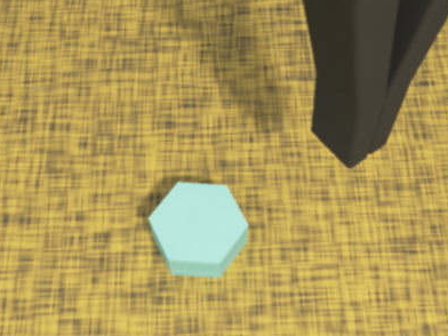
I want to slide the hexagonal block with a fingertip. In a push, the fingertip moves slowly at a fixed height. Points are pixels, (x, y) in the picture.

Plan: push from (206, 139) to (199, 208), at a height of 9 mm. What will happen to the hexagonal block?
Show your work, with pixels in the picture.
In the picture, it goes mostly down.
The center of mass is at (198, 229).
The push's line passes through the center of mass.
Pushing down, through the center of mass, slides it with almost no turn.
Answer: It slides along with almost no turn.
